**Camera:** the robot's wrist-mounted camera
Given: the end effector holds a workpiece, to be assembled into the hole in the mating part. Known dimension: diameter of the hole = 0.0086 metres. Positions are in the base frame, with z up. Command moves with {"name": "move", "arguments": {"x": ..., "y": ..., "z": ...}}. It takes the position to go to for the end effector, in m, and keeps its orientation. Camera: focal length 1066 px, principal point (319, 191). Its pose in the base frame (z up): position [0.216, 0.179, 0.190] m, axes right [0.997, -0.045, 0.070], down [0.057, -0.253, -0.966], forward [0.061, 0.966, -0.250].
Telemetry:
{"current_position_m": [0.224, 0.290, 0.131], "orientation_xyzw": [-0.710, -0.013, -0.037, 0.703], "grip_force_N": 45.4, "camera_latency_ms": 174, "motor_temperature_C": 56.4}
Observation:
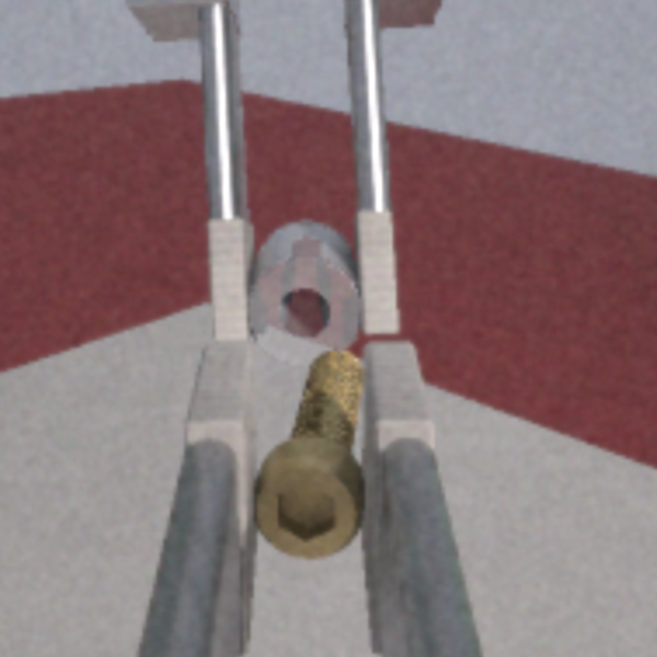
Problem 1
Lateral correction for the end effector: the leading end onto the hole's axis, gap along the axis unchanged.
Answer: {"name": "move", "arguments": {"x": 0.219, "y": 0.290, "z": 0.132}}
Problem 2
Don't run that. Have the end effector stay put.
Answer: {"name": "move", "arguments": {"x": 0.224, "y": 0.290, "z": 0.131}}
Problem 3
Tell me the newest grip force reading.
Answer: 45.4 N
